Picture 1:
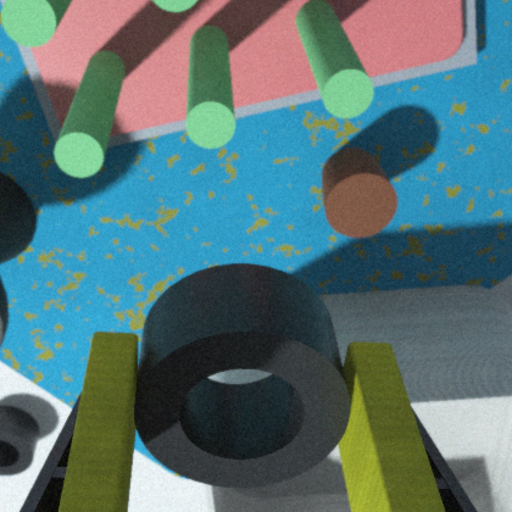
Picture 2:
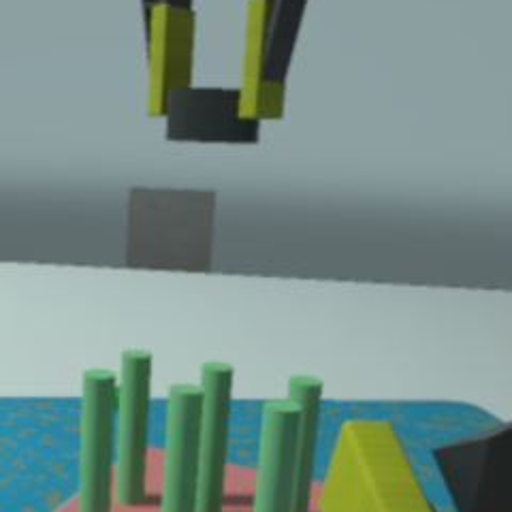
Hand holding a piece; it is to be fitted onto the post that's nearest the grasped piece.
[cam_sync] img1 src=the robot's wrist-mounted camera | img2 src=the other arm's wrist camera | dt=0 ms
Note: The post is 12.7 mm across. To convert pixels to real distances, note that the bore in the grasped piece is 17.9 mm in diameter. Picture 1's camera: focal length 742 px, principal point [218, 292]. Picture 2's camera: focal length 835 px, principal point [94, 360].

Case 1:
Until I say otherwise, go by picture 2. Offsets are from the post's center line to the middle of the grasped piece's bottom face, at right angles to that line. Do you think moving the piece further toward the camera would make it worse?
Yes
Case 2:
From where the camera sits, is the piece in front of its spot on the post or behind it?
in front
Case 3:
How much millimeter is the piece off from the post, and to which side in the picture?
3 mm to the right
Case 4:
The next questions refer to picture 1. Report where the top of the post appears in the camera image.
[210, 125]
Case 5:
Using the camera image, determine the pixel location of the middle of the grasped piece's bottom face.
[237, 342]
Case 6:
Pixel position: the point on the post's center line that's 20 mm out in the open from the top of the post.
[211, 159]
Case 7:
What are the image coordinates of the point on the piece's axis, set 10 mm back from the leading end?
[240, 385]
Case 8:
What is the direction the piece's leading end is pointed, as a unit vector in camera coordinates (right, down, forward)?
[-0.02, -0.58, 0.82]
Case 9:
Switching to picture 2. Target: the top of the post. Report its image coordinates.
[186, 388]
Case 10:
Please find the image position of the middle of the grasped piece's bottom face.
[211, 142]
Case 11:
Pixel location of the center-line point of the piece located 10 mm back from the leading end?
[213, 110]
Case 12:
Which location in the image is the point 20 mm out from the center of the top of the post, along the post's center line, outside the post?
[190, 335]
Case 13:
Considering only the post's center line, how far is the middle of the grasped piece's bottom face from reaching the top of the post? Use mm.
87 mm
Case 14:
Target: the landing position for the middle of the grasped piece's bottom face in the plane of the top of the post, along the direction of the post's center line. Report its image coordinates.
[194, 391]
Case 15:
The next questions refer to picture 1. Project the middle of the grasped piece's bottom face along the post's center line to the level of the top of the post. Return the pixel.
[225, 126]
